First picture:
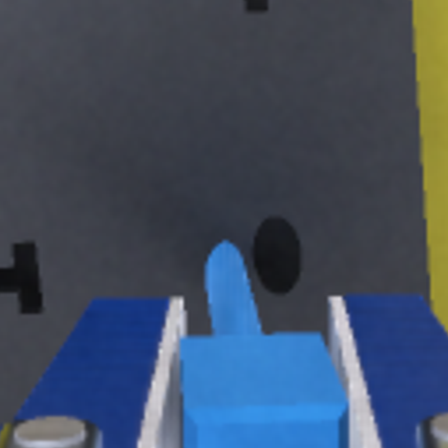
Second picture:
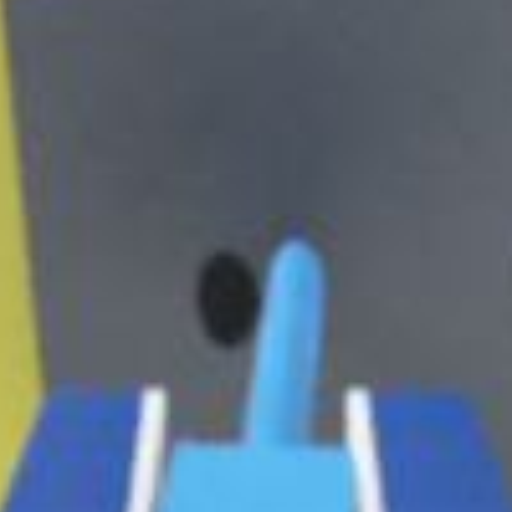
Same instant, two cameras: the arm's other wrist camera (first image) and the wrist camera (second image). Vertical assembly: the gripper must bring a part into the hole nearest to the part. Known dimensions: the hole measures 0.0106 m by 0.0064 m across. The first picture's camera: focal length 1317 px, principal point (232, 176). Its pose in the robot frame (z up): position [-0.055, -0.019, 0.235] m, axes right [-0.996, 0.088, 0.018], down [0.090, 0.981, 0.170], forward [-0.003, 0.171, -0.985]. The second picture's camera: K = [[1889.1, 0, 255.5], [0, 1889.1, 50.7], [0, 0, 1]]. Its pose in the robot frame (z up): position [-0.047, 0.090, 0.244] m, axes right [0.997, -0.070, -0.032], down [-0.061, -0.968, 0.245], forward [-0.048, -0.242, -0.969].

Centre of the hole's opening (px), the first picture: (277, 255)
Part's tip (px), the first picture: (225, 276)
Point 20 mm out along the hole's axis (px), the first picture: (286, 295)
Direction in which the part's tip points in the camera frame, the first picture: [-0.05, -0.17, 0.98]
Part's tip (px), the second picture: (296, 285)
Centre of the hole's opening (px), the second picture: (227, 300)
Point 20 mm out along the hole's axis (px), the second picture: (217, 384)
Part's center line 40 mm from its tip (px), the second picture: (271, 474)
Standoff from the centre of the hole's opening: 0.15 cm
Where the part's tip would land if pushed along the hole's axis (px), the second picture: (296, 280)
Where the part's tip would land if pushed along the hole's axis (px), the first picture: (225, 273)
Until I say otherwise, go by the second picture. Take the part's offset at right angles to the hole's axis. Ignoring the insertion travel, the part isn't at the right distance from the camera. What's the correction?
Move it farther from the camera.
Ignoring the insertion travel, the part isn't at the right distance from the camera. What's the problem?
It's too close to the camera.
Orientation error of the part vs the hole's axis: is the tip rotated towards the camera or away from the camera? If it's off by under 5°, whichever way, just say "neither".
neither
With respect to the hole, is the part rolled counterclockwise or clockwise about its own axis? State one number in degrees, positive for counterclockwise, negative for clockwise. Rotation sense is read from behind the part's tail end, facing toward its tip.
-4
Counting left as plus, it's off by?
-6.7 mm
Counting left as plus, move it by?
6.7 mm
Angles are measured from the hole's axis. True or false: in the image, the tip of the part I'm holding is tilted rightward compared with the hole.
True
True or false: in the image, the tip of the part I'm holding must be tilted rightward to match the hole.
False
